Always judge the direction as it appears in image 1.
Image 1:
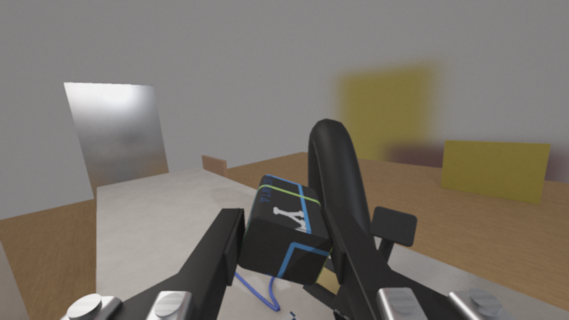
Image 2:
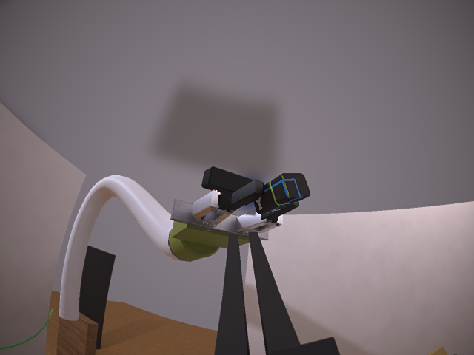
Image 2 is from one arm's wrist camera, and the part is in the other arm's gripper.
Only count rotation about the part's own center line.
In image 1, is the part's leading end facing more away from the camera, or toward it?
away
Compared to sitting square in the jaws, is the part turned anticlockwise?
no
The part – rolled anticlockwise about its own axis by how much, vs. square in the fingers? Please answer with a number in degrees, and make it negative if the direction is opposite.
-20
